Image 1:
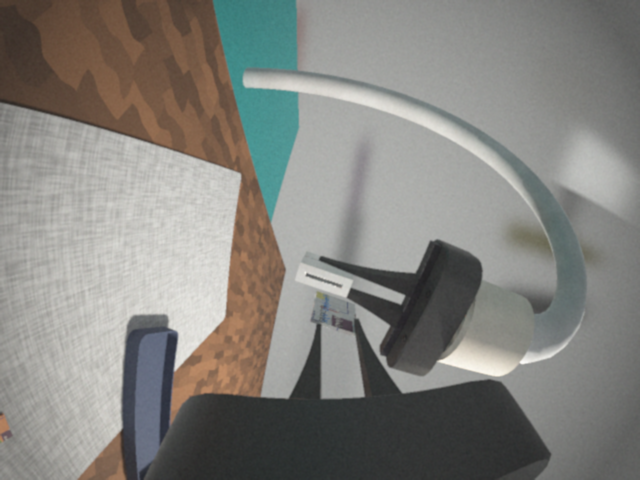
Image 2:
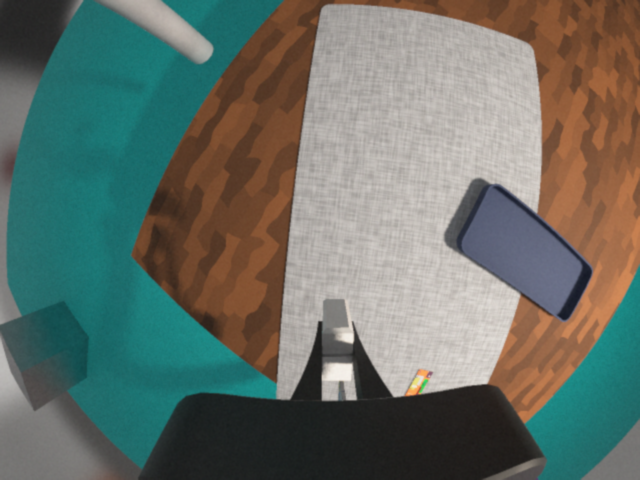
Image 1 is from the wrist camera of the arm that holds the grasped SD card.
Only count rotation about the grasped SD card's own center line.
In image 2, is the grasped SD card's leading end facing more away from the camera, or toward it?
Toward

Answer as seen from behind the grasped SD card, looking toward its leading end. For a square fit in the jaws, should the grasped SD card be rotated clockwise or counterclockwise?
Counterclockwise

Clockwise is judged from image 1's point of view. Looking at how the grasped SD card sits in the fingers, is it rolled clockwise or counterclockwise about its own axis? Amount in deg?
Clockwise, 22°

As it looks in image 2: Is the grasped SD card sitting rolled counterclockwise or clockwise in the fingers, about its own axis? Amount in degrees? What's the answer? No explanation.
Counterclockwise, 22°
